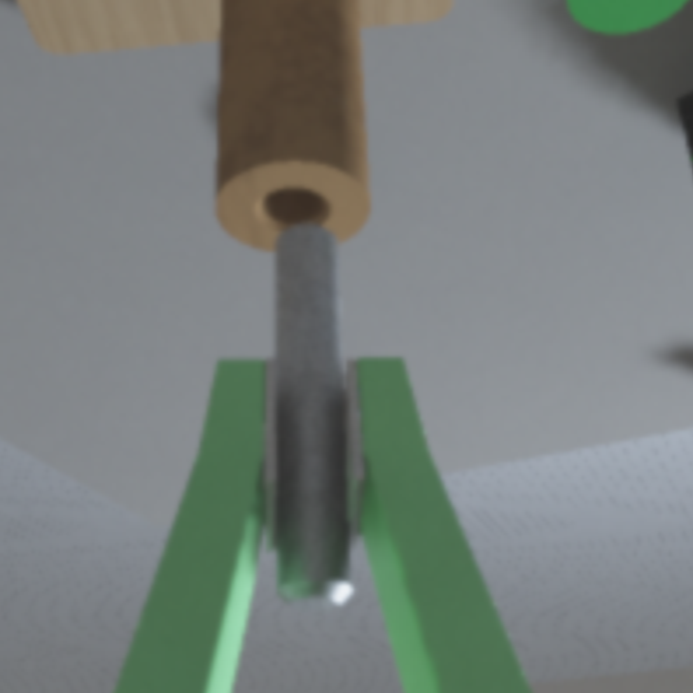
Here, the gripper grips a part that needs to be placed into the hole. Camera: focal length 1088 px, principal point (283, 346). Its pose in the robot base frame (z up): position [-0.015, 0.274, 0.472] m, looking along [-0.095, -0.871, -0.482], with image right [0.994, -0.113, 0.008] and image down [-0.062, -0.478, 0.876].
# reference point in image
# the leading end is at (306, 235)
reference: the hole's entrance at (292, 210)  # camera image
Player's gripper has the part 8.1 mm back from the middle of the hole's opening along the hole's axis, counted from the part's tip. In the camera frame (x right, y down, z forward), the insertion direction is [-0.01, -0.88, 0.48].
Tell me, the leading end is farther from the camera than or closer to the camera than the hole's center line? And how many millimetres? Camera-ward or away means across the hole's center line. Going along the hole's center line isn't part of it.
closer, 4.5 mm
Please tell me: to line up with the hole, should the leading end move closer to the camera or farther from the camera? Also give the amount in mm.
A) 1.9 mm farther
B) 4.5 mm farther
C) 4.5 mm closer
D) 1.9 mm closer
B
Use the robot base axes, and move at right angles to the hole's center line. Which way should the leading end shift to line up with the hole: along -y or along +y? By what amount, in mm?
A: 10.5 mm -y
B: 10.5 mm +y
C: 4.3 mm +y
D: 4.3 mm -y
D
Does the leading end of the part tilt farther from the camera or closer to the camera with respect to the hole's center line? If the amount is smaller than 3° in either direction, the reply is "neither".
neither
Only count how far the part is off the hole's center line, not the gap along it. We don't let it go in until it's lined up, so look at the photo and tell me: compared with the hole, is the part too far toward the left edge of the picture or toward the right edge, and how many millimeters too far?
Toward the right edge, 2.1 mm
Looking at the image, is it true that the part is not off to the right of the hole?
No
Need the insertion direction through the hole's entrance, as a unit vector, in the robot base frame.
[0.00, 0.00, -1.00]
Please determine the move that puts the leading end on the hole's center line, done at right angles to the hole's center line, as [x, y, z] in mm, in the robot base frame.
[-2.5, -4.3, 0.0]
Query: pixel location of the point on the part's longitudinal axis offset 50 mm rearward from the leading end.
(312, 532)
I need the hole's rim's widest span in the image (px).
64 px
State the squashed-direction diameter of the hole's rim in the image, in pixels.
37 px
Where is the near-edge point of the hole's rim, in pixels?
(292, 191)
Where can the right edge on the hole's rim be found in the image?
(324, 210)
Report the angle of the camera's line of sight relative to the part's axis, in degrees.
55°
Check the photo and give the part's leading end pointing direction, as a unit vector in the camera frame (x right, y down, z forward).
[-0.01, -0.88, 0.48]
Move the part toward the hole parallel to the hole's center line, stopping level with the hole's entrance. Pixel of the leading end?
(305, 194)
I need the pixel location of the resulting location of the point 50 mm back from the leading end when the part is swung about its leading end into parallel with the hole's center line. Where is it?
(312, 532)
